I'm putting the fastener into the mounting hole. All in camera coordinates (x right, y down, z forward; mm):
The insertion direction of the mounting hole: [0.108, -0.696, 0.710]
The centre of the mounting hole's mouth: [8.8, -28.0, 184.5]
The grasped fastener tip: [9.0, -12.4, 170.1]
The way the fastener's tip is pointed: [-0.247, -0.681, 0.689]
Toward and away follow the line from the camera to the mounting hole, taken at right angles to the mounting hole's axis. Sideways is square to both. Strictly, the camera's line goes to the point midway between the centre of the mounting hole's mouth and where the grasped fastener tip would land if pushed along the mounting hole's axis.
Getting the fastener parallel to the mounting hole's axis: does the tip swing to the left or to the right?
right
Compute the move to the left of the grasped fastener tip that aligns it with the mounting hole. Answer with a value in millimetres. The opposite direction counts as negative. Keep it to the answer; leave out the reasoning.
+2.6
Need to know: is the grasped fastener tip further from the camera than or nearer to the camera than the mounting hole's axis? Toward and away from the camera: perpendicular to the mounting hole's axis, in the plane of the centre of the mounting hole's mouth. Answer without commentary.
further
